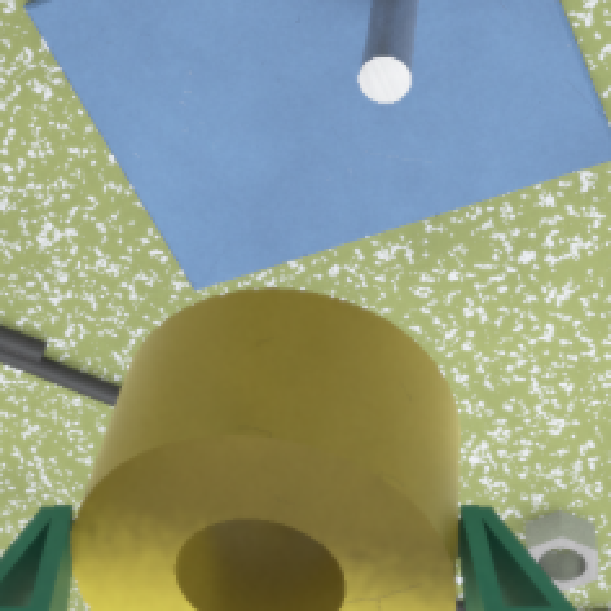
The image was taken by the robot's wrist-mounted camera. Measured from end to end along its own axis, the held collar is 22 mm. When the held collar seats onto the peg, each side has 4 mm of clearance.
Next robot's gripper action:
Shift the held collar 5.2 mm right. Then guide it straight on.
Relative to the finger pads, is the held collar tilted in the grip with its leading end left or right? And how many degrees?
8° right
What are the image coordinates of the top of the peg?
[384, 79]
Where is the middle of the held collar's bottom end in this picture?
[288, 422]
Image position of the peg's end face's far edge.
[380, 102]
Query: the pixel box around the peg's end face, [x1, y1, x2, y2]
[358, 56, 410, 102]
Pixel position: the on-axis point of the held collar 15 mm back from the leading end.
[269, 526]
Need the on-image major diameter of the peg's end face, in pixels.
52
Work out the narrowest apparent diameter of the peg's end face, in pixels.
46
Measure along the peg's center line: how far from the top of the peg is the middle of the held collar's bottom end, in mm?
83.3 mm
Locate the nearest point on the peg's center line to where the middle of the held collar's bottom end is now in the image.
[335, 435]
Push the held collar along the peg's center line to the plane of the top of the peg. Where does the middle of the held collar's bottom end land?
[353, 71]
